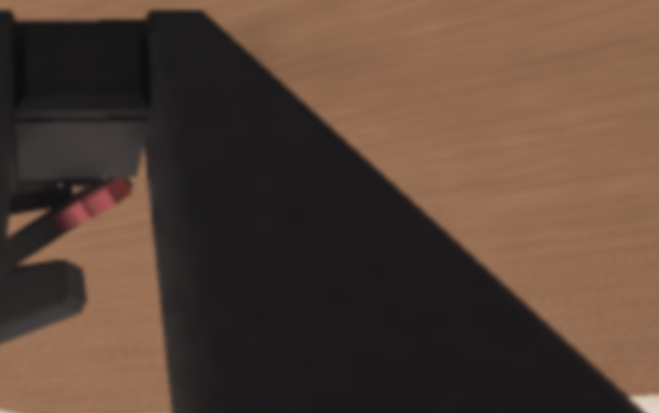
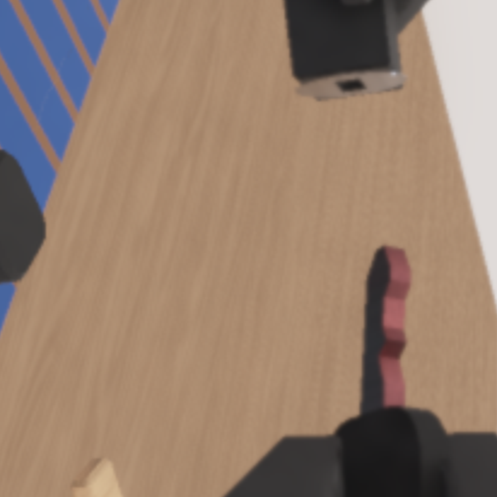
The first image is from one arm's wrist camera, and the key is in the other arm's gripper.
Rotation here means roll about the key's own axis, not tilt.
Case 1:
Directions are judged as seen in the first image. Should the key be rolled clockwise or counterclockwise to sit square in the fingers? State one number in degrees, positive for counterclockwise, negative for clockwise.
-28
